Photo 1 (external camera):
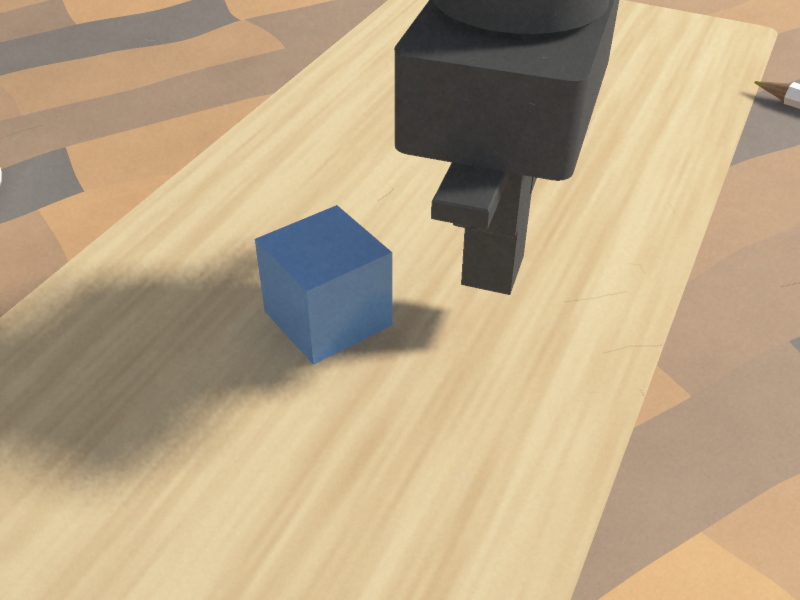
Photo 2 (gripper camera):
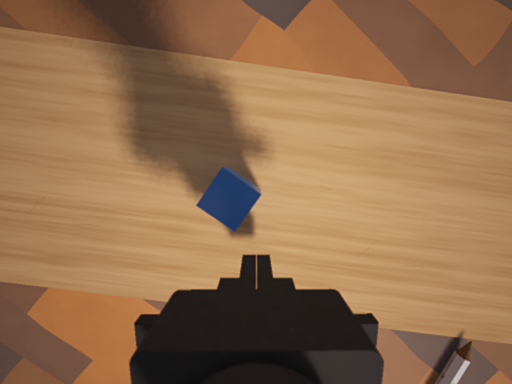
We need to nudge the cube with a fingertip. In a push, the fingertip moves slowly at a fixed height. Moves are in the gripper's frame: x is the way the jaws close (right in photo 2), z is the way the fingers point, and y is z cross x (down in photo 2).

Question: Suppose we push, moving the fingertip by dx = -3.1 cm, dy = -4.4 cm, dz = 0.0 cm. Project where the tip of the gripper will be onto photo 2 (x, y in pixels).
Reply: [214, 208]

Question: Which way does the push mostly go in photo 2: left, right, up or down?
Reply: up

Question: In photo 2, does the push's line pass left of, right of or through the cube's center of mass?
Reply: Left of it

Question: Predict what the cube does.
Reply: It slides, and turns clockwise by about 40° (seen from above).

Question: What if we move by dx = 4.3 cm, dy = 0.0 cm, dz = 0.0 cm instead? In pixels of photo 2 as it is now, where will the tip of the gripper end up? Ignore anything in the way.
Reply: [312, 264]

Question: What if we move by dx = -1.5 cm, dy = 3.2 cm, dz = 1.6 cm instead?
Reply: [239, 289]
